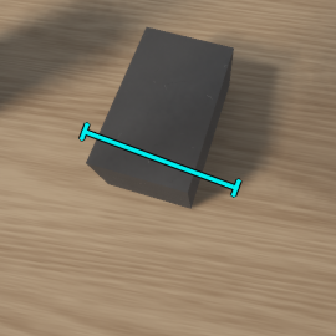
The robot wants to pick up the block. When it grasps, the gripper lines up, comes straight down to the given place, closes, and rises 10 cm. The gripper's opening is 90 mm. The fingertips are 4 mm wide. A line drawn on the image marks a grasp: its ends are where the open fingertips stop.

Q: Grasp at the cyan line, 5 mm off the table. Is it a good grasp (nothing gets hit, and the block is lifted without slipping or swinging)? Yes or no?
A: Yes
